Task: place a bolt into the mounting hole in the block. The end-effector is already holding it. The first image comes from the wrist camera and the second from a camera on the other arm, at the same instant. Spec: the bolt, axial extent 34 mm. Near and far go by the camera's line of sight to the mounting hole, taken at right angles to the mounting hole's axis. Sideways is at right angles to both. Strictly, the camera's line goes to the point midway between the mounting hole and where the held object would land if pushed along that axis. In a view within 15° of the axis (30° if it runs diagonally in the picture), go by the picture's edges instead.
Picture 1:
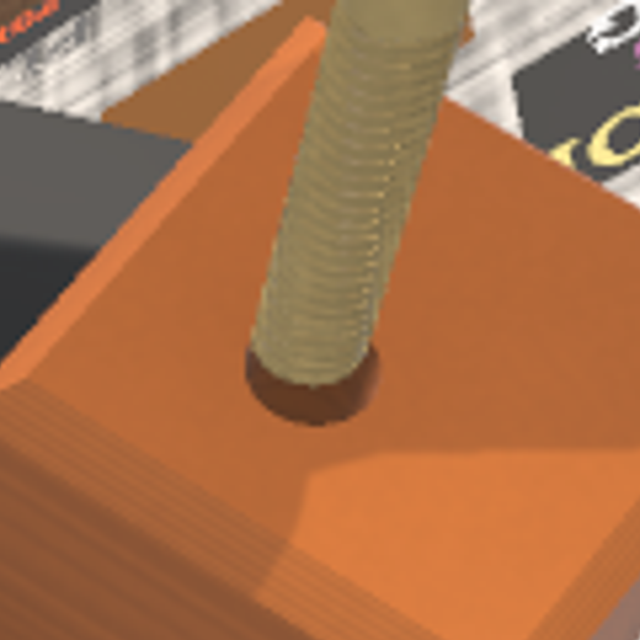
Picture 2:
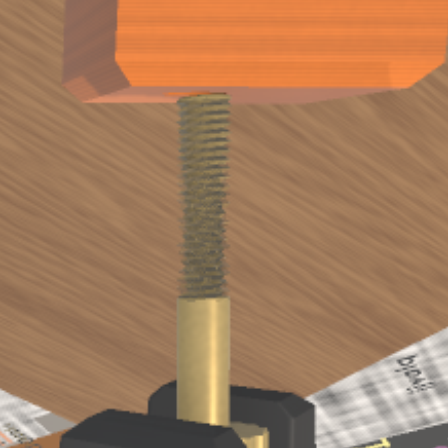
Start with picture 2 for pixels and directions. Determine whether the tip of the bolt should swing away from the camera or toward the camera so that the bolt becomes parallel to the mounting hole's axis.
Toward
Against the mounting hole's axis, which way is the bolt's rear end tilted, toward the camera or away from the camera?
Toward
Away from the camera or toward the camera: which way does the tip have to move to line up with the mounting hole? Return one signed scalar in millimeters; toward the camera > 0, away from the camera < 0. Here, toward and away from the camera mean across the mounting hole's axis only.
-0.5
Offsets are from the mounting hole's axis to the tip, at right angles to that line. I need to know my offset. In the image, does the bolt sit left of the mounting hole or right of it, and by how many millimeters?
Right of it, 0.9 mm
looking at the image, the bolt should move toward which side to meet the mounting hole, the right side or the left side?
the left side
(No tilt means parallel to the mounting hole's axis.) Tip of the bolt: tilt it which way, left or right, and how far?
4° to the right
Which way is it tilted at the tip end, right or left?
left
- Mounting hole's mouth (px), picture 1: [312, 368]
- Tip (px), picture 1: [309, 343]
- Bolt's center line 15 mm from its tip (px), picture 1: [385, 65]
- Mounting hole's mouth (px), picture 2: [194, 93]
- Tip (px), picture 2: [204, 97]
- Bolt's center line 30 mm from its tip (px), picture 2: [202, 420]
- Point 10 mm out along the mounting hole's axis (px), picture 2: [187, 204]
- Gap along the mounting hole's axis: 0.3 mm
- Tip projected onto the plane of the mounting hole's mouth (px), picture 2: [204, 93]
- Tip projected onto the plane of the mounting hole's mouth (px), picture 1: [307, 348]
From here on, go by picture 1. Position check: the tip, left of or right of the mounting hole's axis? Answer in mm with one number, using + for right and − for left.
-0.5
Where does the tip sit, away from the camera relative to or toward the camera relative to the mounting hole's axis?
Away
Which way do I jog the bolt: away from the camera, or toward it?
toward
